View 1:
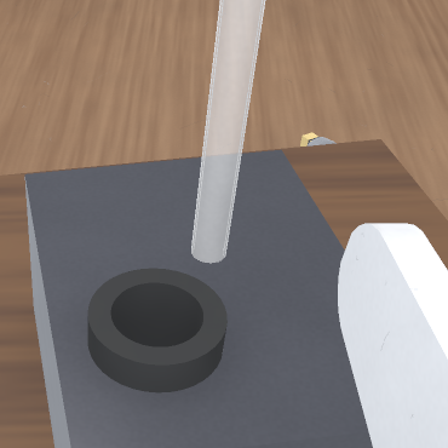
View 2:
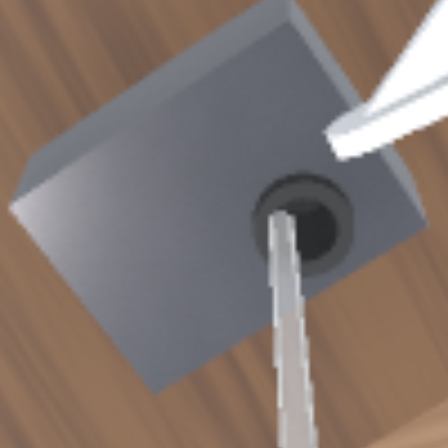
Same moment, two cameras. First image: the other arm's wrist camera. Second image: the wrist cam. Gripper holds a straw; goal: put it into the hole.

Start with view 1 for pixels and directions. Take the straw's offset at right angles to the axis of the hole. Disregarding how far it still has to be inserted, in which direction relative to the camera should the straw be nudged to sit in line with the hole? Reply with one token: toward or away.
toward

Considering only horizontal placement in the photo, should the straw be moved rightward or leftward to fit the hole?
It should be moved leftward.

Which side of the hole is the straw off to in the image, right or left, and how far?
Right, 6.5 mm

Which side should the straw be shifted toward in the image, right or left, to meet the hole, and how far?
Left, 6.5 mm
